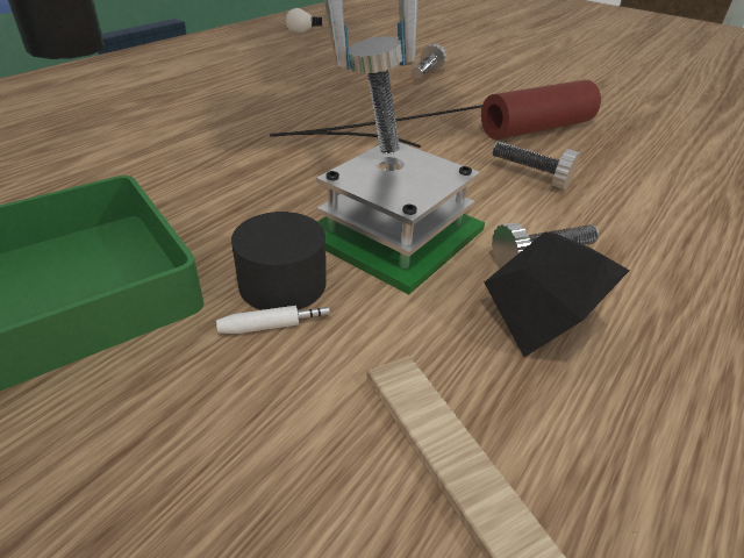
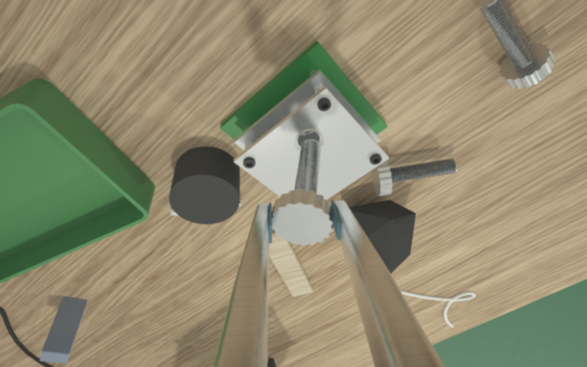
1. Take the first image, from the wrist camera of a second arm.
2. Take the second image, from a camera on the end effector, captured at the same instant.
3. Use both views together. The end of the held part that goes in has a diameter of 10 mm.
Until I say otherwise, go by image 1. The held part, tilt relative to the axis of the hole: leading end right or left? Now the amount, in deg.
12 degrees right
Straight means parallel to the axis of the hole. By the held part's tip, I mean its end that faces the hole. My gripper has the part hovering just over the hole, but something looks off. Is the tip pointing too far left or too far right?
Too far right.
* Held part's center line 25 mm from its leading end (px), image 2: [306, 181]
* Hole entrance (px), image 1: [389, 163]
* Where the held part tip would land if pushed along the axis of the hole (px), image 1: [389, 162]
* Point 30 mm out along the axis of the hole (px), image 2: [317, 181]
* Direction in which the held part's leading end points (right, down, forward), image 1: [0.16, 0.74, 0.65]
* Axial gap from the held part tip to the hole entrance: 6.8 mm
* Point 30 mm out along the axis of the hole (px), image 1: [393, 105]
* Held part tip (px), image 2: [311, 147]
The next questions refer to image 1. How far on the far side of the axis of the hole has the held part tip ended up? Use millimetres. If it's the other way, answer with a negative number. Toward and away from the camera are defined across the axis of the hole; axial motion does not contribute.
1.5
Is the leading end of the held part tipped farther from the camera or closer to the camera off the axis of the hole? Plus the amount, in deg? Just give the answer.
3 degrees farther
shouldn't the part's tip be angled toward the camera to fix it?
yes
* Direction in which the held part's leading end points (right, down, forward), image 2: [0.11, -0.66, 0.74]
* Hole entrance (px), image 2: [309, 141]
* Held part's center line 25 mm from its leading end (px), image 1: [382, 102]
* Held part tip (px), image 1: [389, 150]
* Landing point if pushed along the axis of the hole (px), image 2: [309, 139]
